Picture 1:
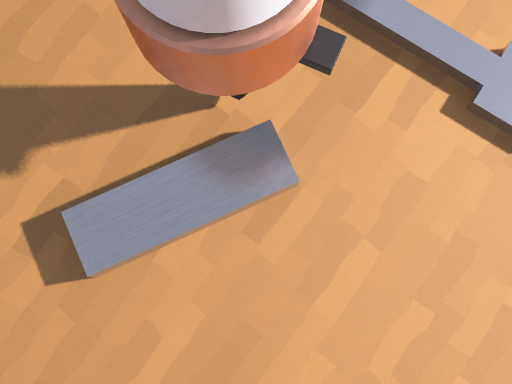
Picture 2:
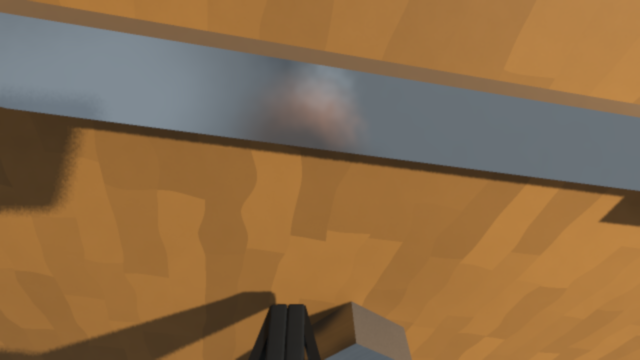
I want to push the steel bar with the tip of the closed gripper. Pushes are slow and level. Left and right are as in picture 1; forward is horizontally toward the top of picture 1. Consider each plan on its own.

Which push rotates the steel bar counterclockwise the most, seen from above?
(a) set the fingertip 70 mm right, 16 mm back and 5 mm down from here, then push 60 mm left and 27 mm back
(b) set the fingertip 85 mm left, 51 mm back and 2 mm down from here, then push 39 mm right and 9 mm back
(b)
